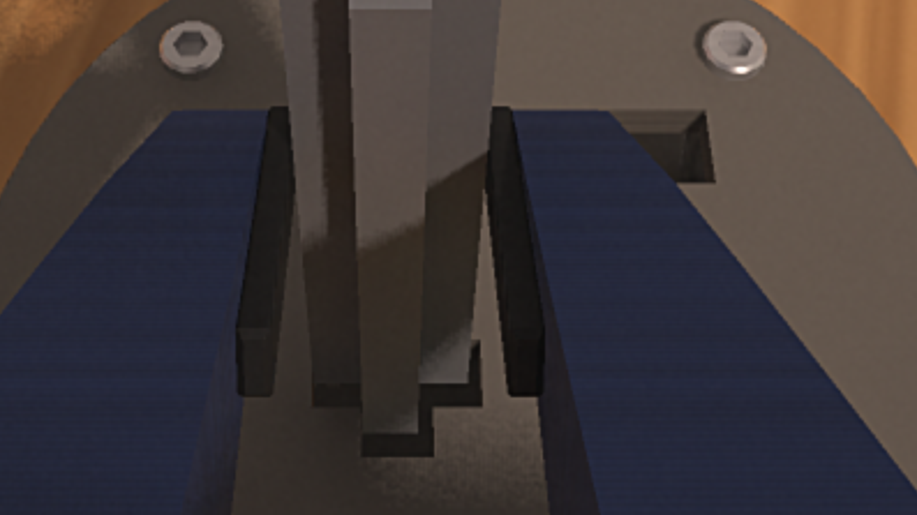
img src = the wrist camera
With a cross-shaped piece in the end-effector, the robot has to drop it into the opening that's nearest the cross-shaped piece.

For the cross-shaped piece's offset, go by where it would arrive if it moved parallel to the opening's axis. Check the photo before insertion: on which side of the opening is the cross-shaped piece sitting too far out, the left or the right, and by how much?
The left, 0.6 mm
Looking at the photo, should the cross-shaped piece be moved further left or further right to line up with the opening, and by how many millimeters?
Further right, 0.6 mm
